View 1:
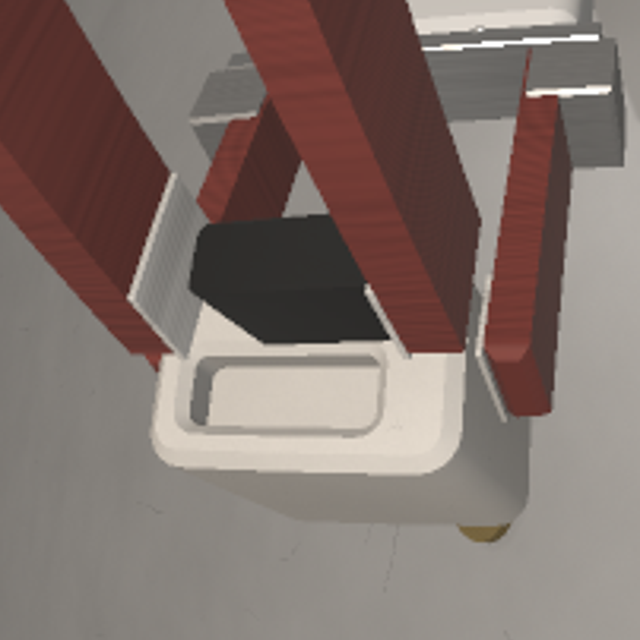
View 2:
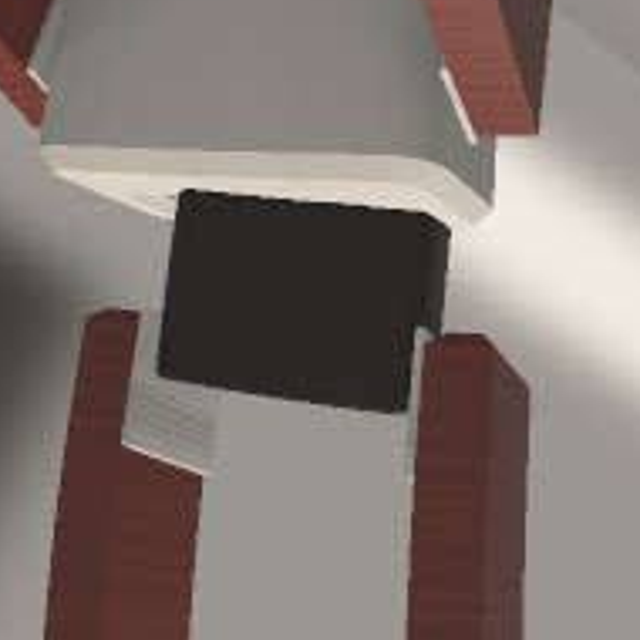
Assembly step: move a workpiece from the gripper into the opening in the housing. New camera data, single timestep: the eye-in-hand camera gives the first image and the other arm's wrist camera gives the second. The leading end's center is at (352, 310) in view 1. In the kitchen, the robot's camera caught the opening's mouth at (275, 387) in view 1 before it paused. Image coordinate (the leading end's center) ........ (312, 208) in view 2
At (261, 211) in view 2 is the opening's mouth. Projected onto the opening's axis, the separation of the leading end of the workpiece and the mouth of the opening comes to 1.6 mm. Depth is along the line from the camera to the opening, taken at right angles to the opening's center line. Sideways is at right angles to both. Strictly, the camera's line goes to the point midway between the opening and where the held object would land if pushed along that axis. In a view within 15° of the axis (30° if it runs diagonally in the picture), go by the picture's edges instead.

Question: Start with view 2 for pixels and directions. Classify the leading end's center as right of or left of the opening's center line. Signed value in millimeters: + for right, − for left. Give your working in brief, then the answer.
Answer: Leading end at (312, 208), opening at (261, 211)
Gap along the axis ≈ 1.6 mm
Pushed straight in, it lands at (313, 195)
Its miss has a component of 51.0 px right
Scale that way ≈ 7.72 px/mm
Offset = 51.0 / 7.72 = 6.6 mm
So: 6.6

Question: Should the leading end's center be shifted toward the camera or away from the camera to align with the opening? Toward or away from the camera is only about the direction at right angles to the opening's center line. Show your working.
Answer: View 2: leading end at (312, 208), opening at (261, 211)
View 1: leading end at (352, 310), opening at (275, 387)
Let g be the gap along the axis, d the offset away from view 2's camera, and s the offset to the right in view 2
s ≈ 6.6 mm
In view 2 it looks -1.1 mm out along the axis: 0.99 g + 0.16 d = -1.1
In view 1 it looks -17.1 mm across the axis (down is positive): 0.99 d - 0.12 s = -17.1
Solving: g = 1.6 mm, d = -16.5 mm
So: Away

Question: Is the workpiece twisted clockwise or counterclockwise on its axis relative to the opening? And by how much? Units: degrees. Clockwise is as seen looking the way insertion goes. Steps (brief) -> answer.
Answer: Across its leading end, its midline runs from (198, 196) to (438, 219)
Matched to the opening, that would run from (198, 196) to (438, 219)
So it's rolled about 0°
So: 0 degrees

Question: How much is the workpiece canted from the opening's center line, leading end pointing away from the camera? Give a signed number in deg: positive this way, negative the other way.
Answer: -1

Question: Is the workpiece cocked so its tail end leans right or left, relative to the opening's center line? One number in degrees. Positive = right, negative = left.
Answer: -3

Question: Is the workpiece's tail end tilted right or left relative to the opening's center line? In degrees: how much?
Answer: Left, 3 degrees

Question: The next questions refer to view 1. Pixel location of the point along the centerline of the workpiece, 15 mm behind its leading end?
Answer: (312, 273)

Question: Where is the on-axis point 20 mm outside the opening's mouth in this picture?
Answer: (218, 345)

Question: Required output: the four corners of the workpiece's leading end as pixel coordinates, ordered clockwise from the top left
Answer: (270, 285), (449, 275), (444, 336), (262, 343)

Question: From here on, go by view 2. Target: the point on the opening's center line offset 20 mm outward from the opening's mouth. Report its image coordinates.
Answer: (251, 360)

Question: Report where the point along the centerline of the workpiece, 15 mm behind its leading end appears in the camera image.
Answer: (298, 332)

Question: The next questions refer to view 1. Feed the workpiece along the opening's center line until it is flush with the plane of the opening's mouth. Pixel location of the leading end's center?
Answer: (356, 313)
